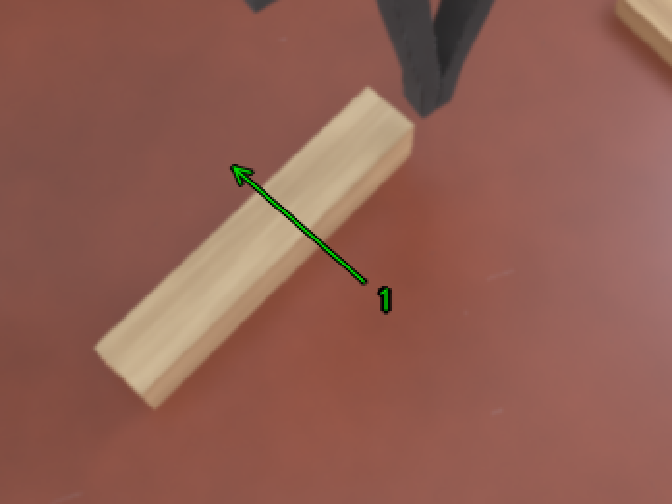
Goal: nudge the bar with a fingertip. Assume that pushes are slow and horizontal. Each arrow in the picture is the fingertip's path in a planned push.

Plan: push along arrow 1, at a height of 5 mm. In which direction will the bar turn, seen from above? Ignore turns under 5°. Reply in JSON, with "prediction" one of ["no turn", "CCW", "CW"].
{"prediction": "CCW"}
